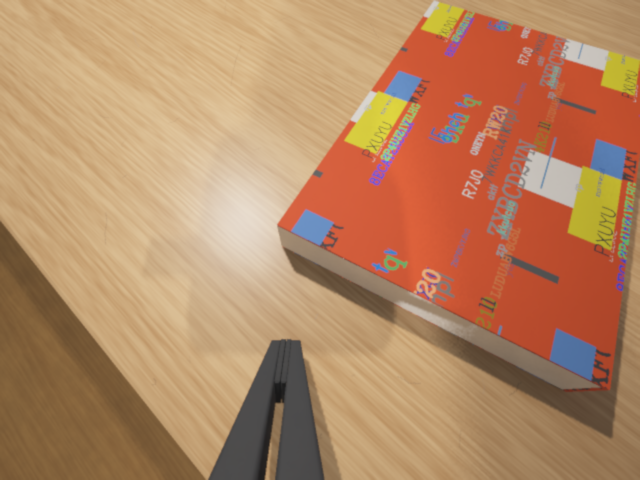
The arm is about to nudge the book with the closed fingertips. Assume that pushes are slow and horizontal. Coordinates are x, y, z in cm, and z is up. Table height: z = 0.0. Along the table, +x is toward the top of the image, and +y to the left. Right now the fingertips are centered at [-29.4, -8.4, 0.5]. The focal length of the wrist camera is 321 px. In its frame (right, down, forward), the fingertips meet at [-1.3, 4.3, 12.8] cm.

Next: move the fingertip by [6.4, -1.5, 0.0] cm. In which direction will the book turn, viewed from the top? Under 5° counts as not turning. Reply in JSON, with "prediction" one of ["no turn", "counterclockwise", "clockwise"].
{"prediction": "clockwise"}

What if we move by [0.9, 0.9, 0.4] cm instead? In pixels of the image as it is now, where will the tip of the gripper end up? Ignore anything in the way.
[263, 322]

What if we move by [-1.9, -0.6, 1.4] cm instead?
[299, 401]
